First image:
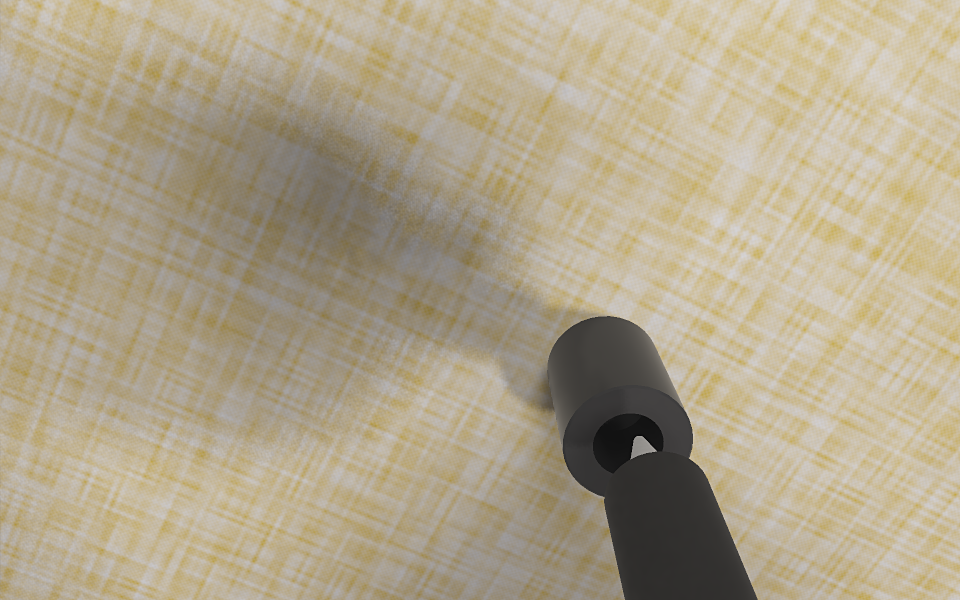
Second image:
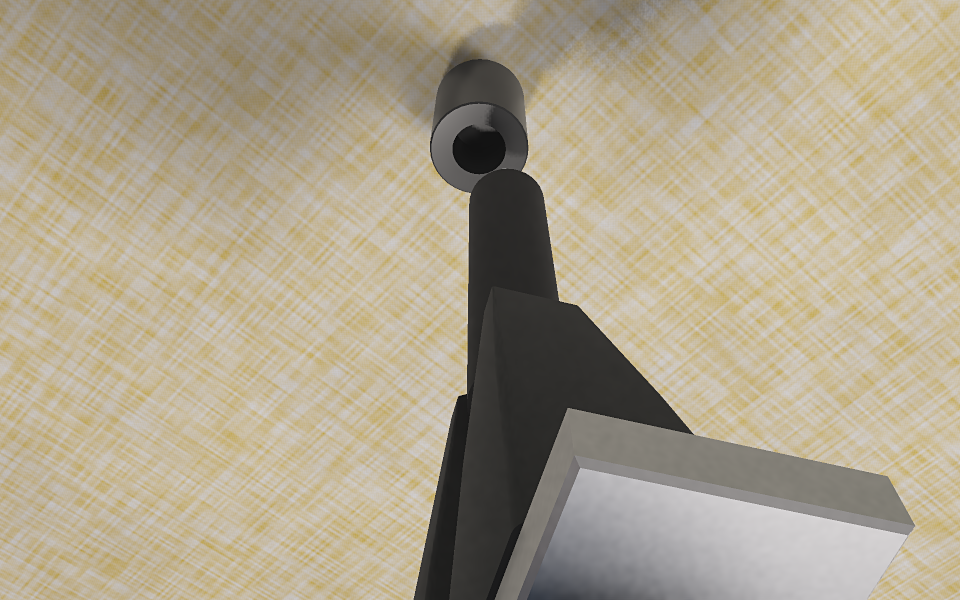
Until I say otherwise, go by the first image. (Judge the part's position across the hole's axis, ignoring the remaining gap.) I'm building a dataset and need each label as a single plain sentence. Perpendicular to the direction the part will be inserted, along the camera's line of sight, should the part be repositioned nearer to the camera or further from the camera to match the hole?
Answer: It should be repositioned further from the camera.

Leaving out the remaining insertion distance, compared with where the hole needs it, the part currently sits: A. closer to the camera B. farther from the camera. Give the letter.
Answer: A

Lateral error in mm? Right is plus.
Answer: 2.0 mm

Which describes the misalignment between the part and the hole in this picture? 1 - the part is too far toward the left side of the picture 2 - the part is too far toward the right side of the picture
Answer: 2

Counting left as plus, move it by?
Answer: 2.0 mm
